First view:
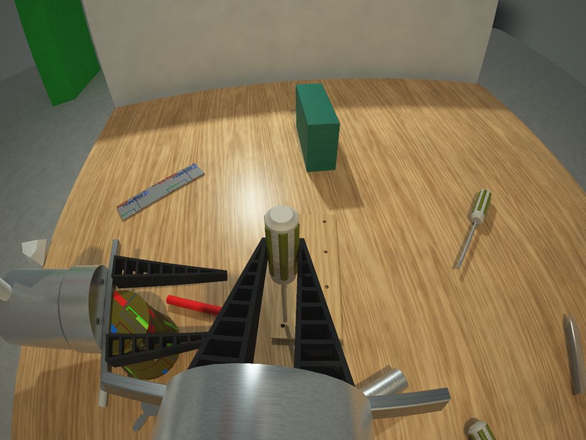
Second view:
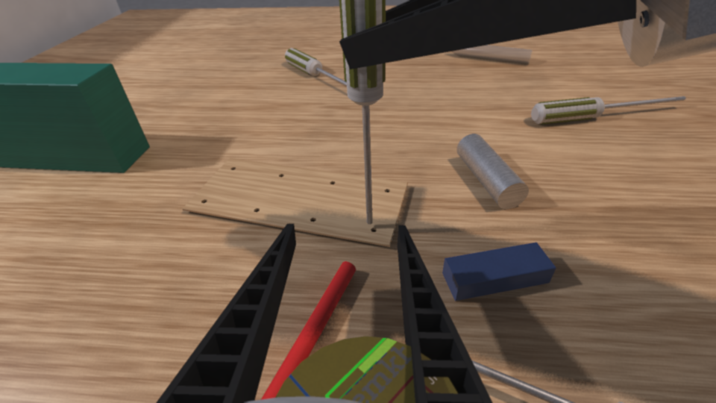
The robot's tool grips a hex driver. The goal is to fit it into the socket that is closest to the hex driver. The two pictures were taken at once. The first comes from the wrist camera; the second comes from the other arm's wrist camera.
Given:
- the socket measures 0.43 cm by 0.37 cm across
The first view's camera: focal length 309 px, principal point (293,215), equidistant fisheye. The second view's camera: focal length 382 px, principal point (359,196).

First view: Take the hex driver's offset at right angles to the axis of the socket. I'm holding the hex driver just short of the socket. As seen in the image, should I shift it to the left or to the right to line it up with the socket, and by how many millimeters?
To the left, 2.6 mm
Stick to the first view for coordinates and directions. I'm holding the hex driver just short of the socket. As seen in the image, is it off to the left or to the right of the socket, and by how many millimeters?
To the right, 2.6 mm
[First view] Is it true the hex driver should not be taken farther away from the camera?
Yes
